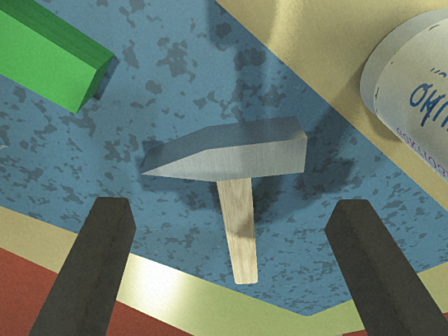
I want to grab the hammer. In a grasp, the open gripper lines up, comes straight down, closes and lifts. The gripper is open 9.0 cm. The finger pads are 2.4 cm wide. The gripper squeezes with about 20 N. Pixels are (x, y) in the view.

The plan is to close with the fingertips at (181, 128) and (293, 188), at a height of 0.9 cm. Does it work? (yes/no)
yes
